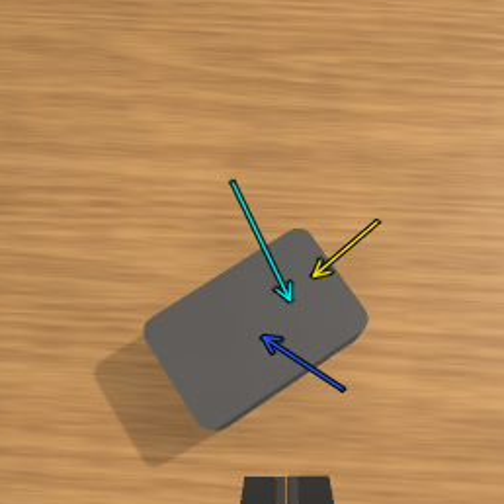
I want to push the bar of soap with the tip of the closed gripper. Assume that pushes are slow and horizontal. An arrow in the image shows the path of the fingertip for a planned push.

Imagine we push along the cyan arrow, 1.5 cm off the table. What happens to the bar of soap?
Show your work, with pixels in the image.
The push goes from (232, 182) to (289, 299).
In the image, it goes mostly down.
The center of mass is at (257, 330).
The push's line passes right of the center of mass.
Pushing down, right of the center of mass, turns it clockwise.
Answer: It slides, and turns clockwise by about 30° (seen from above).
